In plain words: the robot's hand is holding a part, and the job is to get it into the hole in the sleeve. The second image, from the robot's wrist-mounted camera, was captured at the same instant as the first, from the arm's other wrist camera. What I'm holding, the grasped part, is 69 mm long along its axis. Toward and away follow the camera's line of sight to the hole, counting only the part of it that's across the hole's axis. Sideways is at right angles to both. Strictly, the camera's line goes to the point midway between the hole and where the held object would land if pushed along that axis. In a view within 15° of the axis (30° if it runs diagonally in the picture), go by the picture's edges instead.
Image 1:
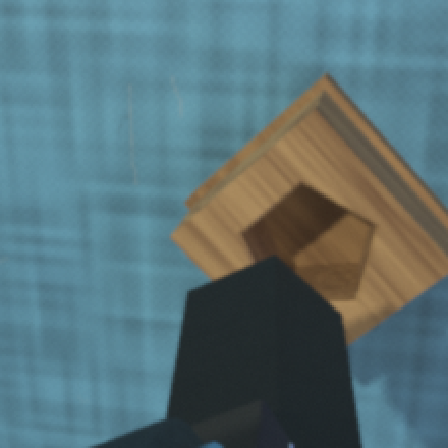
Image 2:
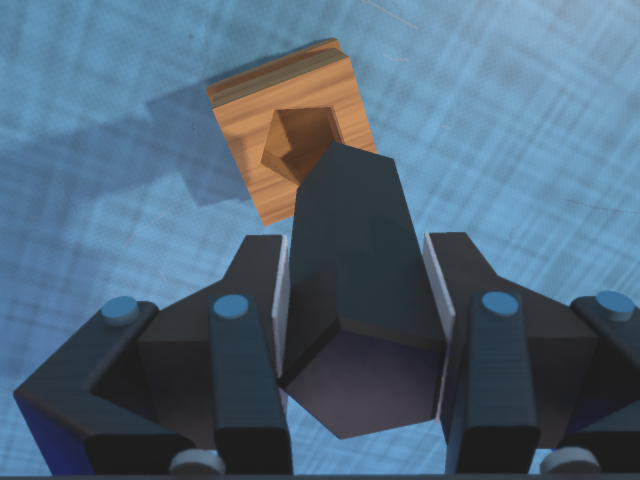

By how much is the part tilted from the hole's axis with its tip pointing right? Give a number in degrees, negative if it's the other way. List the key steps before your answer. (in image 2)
Tip at (349, 186)
50 mm back along its center line: (359, 306)
If it were straight, that would be at (409, 286)
The difference has a component of 52.9 px left
At about 5.53 px/mm, that's 52.9 / 5.53 = 9.6 mm
Its rear end leans asin(9.6 / 50) = 11° that way, so its tip points right
=> 11
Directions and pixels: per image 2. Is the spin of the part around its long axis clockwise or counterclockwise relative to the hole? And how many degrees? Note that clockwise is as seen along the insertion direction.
clockwise, 17 deg
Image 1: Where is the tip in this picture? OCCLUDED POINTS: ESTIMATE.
(261, 319)
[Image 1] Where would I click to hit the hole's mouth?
(309, 252)
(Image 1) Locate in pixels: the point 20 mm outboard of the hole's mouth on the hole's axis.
(300, 288)
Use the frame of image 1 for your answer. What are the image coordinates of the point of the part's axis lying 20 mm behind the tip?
(260, 396)
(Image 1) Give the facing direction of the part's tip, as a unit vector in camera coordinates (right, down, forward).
[0.02, -0.47, 0.88]
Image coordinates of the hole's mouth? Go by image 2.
(304, 147)
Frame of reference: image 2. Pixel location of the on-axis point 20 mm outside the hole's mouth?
(313, 166)
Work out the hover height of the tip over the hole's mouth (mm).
43.7 mm
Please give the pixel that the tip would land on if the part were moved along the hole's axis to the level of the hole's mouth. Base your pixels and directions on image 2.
(321, 140)
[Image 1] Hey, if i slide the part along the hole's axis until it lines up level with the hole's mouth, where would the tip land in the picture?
(290, 231)
